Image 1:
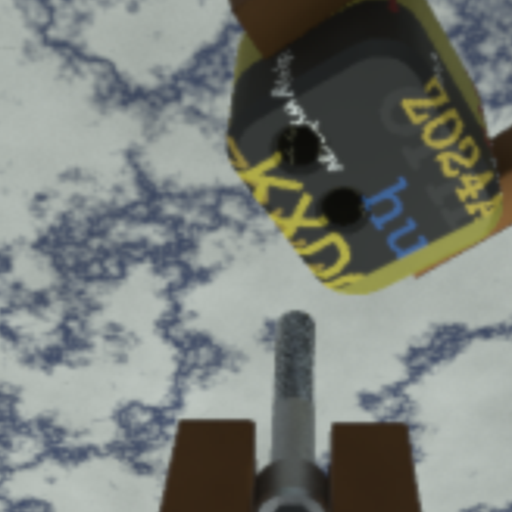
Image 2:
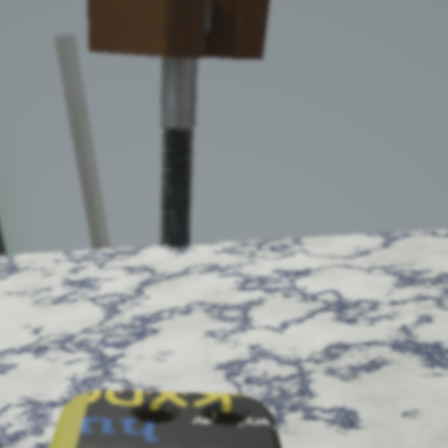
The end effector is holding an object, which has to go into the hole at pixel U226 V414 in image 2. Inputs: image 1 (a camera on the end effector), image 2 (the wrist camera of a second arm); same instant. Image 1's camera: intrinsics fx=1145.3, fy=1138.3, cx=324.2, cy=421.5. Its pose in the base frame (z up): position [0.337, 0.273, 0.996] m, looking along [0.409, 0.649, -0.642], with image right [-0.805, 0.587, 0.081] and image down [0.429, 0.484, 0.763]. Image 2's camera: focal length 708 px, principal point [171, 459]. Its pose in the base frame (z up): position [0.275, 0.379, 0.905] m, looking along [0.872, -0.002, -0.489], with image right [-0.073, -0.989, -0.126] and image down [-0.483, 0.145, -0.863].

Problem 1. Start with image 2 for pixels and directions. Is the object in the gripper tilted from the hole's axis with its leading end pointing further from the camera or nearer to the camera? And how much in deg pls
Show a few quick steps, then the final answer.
If it were straight, the object would be seen about 77° from end-on
It's seen about 77° from end-on
Its back end leans 77 - 77 = 0°
Answer: 0 degrees

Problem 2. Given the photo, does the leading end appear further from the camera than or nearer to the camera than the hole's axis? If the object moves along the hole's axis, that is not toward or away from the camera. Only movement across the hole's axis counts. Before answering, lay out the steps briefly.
Image 2: leading end at [174, 246], hole at [226, 414]
Image 1: leading end at [296, 325], hole at [300, 149]
Let g be the gap along the axis, d the offset away from image 2's camera, and s the offset to the right in image 2
s ≈ -10.8 mm
In image 2 it looks 29.1 mm out along the axis: 0.9 g + 0.43 d + 0.02 s = 29.1
In image 1 it looks 0.1 mm across the axis (right is positive): -0.85 d - 0.52 s = 0.1
Solving: g = 29.5 mm, d = 6.5 mm
Answer: Further

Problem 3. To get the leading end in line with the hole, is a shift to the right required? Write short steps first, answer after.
Leading end at [174, 246], hole at [226, 414]
Gap along the axis ≈ 29.4 mm
Pushed straight in, it lands at [170, 397]
Its miss has a component of 55.9 px to the left
Scale that way ≈ 5.16 px/mm
Offset = 55.9 / 5.16 = 10.8 mm
Answer: Yes
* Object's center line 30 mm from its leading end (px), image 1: [292, 468]
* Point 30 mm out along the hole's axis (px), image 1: [297, 256]
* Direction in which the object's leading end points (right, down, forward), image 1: [0.00, -0.68, 0.74]
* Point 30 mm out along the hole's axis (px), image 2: [237, 254]
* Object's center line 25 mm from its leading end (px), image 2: [178, 87]
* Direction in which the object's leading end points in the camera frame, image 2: [-0.02, 0.87, 0.49]
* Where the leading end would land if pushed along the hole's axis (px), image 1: [298, 217]
